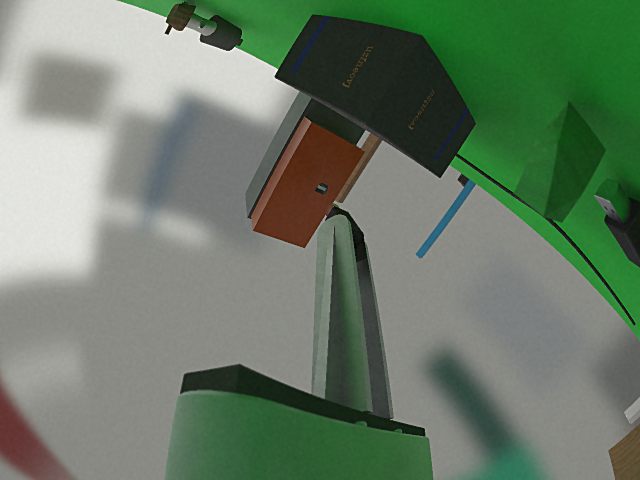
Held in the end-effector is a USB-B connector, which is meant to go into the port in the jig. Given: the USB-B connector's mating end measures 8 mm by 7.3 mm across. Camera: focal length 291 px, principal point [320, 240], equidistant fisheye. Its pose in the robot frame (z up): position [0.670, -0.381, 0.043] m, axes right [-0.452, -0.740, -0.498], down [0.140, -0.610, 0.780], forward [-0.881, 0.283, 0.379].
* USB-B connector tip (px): [331, 207]
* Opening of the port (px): [322, 188]
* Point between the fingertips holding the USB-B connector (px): [342, 230]
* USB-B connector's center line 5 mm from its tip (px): [333, 211]
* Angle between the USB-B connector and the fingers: 18°
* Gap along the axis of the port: 27 mm
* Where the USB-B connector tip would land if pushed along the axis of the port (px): [320, 190]
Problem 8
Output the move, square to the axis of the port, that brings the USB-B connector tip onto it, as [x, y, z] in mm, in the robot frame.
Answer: [-0.2, -0.2, -2.1]
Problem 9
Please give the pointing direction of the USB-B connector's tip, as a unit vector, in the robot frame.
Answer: [-0.66, 0.75, 0.00]
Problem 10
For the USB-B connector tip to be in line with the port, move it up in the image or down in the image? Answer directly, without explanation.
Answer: Up
